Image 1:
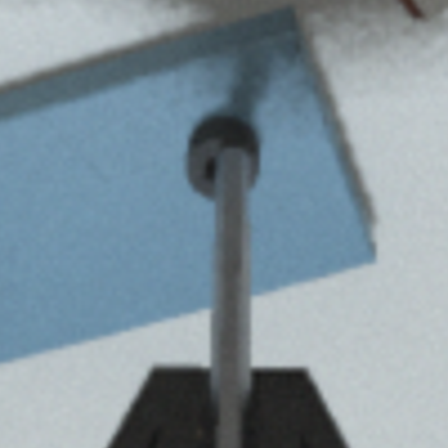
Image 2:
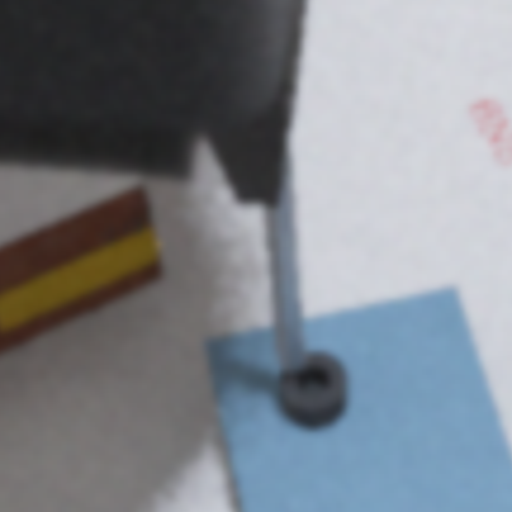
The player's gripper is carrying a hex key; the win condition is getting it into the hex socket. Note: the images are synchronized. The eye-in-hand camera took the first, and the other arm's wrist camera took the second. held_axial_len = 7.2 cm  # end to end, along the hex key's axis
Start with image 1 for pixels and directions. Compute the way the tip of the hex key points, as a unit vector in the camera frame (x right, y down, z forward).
[0.00, -0.45, 0.89]
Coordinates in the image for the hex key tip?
x=233, y=159
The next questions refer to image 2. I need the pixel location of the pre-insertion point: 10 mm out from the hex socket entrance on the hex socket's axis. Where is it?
x=310, y=337
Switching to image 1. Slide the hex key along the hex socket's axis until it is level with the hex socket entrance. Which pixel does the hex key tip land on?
x=233, y=150
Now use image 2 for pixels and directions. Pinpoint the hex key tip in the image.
x=291, y=360
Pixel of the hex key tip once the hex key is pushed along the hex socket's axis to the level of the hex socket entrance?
x=292, y=369
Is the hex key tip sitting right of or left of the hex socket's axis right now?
left
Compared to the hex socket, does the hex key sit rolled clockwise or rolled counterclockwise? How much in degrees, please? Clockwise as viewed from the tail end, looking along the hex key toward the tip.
Hard to tell from this view: probably between 44° clockwise and 8° clockwise. I'd look again from closer, or from another side.
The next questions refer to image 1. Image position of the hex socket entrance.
x=222, y=170
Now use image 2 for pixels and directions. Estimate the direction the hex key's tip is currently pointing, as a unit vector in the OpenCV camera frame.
[-0.04, 0.56, 0.83]
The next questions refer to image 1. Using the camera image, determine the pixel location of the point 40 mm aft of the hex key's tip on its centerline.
x=229, y=373
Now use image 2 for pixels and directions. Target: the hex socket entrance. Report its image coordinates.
x=313, y=379
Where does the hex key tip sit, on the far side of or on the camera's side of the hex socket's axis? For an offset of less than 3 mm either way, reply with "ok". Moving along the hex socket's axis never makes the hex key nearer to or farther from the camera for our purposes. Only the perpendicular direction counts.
ok
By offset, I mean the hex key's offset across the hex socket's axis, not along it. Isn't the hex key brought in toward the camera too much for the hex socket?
No
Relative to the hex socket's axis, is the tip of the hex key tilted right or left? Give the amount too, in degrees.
0°
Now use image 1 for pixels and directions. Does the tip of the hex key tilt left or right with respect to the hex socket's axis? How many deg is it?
0°
